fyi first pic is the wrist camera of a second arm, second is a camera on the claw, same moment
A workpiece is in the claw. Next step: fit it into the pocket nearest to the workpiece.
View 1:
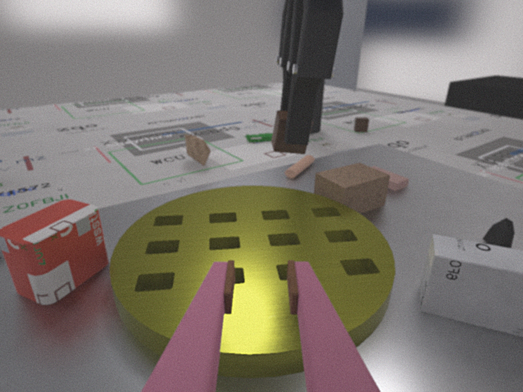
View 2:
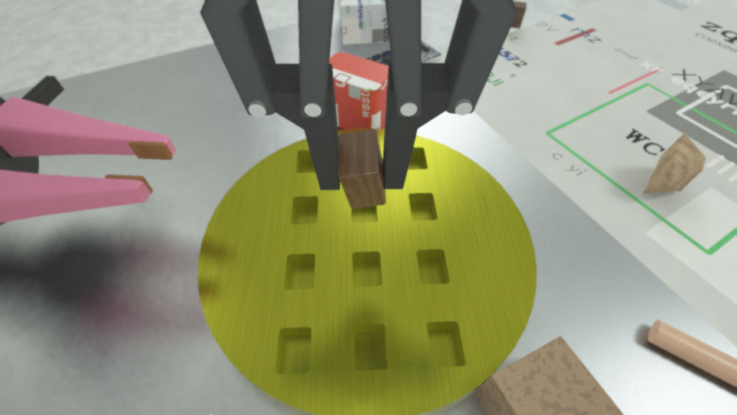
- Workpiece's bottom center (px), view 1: (287,147)
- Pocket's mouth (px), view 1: (283,239)
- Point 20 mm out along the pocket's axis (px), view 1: (284,214)
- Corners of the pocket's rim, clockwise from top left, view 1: (267,234), (296,232), (301,244), (270,246)
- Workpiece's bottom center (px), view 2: (367,185)
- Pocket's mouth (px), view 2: (366,268)
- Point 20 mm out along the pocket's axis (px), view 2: (366,248)
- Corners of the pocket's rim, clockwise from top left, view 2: (352,252), (379,251), (382,286), (352,287)
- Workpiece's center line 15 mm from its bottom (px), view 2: (360,162)
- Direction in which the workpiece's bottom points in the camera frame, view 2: [0.16, 0.52, 0.84]
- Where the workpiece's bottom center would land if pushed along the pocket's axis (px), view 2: (367,268)
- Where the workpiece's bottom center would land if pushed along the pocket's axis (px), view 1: (283,239)
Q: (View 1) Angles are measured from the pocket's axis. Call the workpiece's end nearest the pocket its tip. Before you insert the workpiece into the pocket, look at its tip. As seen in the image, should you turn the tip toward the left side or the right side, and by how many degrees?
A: The right side, 8 degrees
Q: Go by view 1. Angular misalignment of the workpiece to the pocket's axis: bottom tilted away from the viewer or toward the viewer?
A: Away
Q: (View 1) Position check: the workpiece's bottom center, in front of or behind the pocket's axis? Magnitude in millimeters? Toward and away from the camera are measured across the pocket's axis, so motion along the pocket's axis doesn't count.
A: 0 mm
